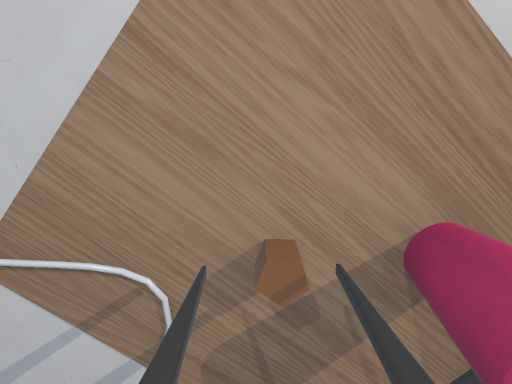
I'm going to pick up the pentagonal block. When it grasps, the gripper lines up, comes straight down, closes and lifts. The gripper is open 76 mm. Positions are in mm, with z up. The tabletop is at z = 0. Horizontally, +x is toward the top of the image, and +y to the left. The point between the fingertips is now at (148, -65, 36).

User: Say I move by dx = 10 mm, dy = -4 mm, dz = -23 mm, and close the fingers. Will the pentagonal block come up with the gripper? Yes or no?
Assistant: No

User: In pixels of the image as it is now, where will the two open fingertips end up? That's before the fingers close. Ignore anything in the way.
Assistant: (217, 236) and (332, 234)

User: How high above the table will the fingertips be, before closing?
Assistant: 13 mm

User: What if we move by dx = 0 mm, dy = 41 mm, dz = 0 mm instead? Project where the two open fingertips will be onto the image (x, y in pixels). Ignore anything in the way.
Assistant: (136, 270) and (266, 268)

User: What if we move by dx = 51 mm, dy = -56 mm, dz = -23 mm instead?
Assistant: (299, 175) and (422, 173)

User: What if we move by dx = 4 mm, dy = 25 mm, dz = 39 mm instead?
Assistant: (134, 312) and (306, 310)

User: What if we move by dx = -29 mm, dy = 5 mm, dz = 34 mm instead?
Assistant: (187, 361) and (340, 358)

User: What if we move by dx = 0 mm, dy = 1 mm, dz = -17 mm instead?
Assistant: (209, 255) and (326, 253)
